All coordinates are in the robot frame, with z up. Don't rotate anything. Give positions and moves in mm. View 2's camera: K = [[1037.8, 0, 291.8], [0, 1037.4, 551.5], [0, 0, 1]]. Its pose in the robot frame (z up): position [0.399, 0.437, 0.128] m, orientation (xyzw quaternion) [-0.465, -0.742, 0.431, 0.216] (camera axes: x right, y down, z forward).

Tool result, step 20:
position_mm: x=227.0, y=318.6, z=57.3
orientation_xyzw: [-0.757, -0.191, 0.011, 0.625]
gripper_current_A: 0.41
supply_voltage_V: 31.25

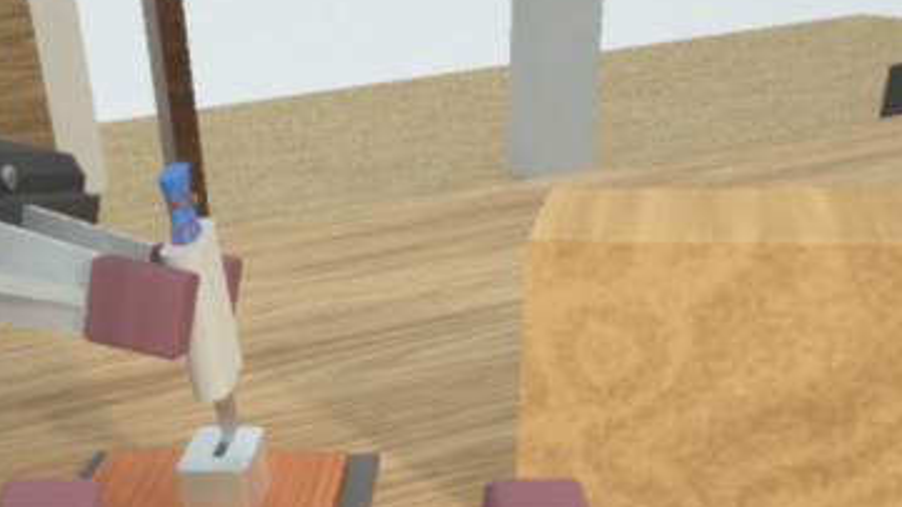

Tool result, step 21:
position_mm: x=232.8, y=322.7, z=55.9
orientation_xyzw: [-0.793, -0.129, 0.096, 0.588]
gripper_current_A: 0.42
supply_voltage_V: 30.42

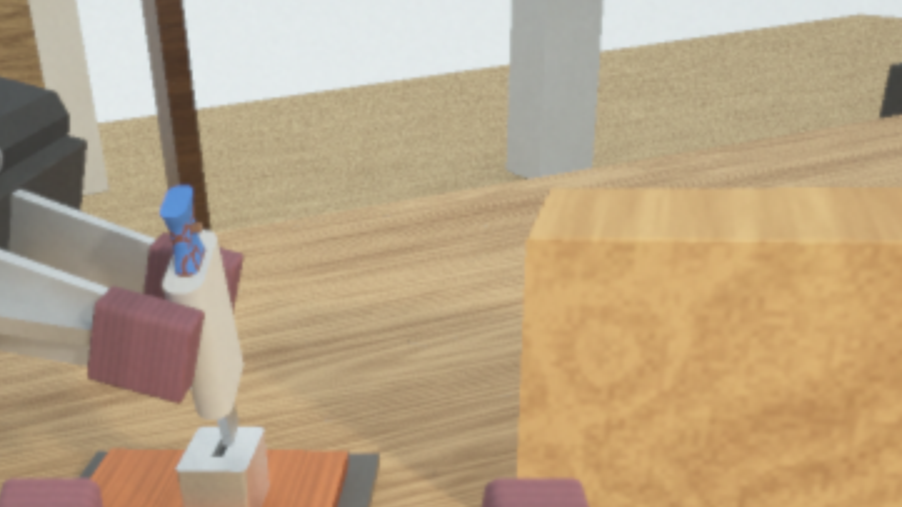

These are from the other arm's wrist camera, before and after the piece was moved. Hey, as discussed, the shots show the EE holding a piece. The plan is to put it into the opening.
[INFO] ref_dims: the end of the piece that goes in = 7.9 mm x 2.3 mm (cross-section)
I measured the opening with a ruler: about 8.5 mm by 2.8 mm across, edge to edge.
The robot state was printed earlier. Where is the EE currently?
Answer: x=232.8, y=322.7, z=55.9
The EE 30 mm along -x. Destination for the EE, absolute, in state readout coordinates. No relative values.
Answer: x=202.8, y=322.7, z=55.9
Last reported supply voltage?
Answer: 30.42 V
